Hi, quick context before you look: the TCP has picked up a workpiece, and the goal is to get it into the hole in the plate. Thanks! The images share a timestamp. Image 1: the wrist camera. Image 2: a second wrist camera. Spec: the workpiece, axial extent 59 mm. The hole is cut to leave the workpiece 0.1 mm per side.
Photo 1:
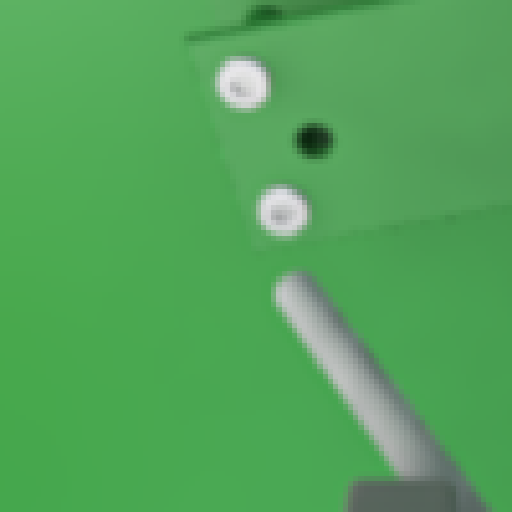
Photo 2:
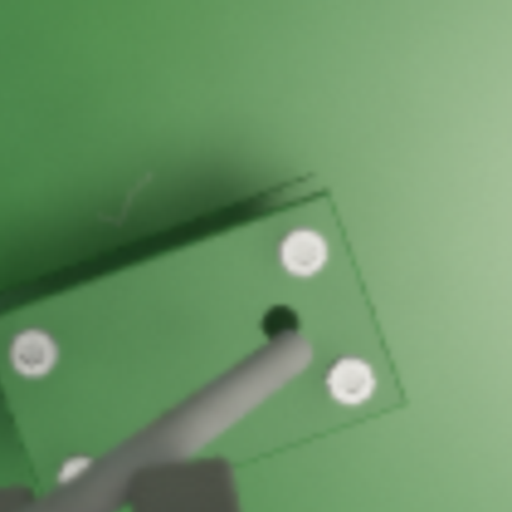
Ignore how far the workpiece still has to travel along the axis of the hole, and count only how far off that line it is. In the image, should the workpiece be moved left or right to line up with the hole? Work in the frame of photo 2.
Right

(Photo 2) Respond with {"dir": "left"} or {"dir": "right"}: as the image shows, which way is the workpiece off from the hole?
{"dir": "left"}

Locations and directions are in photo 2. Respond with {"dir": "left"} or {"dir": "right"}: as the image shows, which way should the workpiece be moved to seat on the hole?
{"dir": "right"}

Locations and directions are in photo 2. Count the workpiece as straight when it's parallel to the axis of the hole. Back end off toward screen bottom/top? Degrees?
Toward screen bottom, 4°

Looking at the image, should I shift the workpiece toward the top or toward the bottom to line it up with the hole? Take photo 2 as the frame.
Shift it toward the bottom of the image.

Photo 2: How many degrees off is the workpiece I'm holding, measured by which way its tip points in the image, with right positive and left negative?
26°

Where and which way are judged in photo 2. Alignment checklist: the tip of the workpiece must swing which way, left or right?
left
